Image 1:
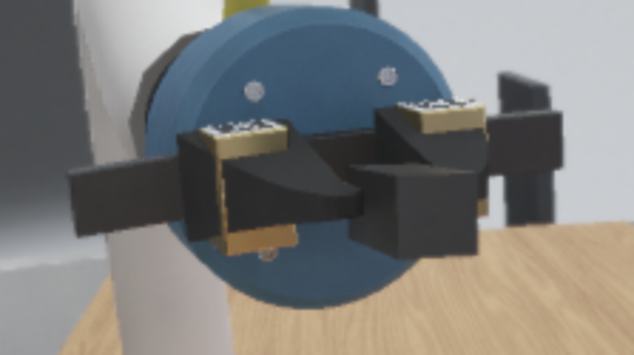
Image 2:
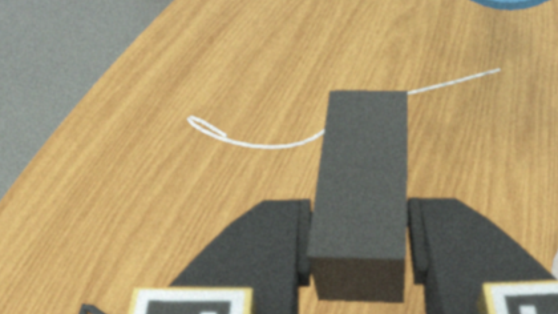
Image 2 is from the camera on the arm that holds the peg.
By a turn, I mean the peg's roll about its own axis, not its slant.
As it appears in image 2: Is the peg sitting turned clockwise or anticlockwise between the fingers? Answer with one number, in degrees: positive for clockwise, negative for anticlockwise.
-4

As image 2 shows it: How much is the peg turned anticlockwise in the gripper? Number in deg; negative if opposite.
4

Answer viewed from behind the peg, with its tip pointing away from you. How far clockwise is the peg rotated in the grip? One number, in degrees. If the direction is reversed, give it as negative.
-4

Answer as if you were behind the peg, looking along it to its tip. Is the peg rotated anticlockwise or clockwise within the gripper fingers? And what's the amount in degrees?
4 degrees anticlockwise
